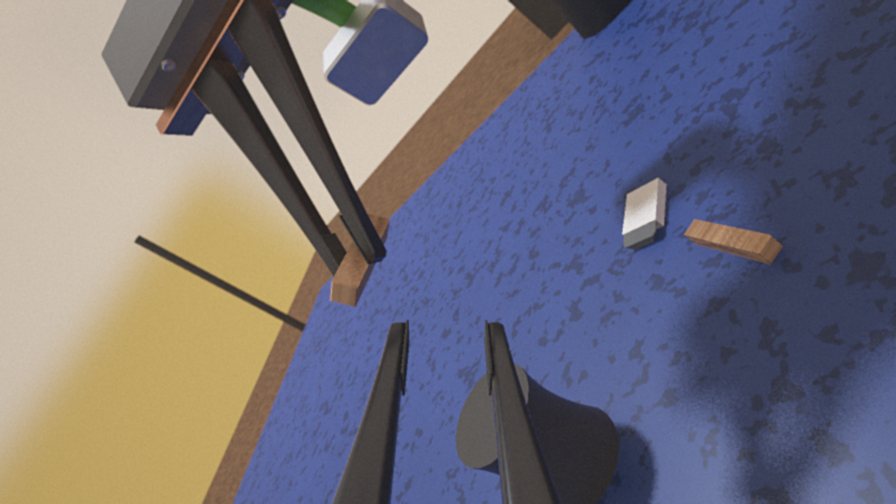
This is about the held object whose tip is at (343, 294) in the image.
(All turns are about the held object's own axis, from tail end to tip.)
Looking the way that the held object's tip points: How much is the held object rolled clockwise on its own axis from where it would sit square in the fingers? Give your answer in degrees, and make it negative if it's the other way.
31
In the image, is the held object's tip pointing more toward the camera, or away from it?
toward
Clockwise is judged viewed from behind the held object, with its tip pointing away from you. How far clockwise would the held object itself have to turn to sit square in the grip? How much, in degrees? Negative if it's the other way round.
-31
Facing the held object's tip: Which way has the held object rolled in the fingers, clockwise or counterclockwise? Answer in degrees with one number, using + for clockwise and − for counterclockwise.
-31
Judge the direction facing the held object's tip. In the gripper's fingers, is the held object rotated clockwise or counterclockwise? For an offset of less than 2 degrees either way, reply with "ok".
counterclockwise
